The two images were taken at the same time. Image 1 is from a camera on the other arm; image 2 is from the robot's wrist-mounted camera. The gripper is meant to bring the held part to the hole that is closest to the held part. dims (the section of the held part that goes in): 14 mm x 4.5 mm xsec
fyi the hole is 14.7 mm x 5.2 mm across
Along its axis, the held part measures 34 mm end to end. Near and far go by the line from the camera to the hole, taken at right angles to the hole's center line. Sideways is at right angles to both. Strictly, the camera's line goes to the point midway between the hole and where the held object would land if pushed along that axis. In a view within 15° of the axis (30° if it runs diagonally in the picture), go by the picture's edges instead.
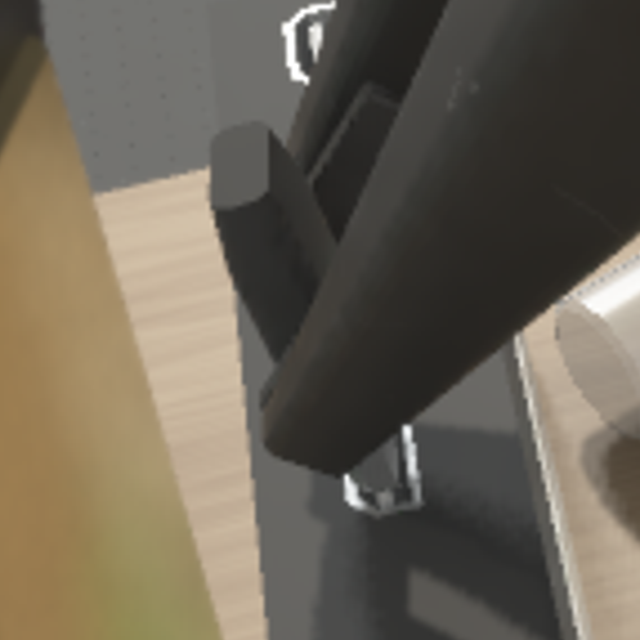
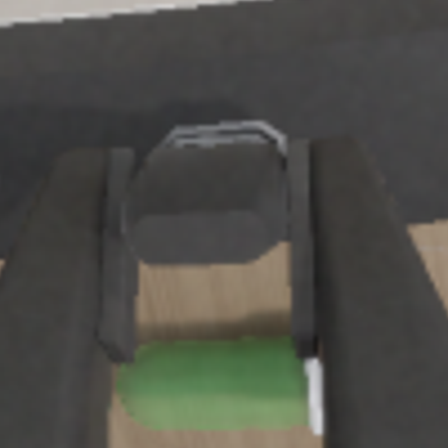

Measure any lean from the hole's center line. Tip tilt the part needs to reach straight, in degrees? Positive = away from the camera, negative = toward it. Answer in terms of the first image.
+3°
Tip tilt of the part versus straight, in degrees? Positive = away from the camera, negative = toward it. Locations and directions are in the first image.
-3°
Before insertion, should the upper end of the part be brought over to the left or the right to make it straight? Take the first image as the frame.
right
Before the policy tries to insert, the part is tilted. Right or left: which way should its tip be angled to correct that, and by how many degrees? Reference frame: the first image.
Left, 5 degrees
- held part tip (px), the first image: (374, 447)
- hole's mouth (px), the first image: (378, 457)
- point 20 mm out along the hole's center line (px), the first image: (324, 297)
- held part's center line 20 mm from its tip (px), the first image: (297, 286)
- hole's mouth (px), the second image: (220, 149)
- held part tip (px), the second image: (219, 153)
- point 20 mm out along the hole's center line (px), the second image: (206, 211)
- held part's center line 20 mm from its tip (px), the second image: (208, 198)
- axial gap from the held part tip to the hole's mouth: 1 mm
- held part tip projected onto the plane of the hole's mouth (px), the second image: (220, 149)
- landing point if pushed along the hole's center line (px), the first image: (378, 457)
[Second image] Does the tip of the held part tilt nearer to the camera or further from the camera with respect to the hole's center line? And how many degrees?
further, 6°
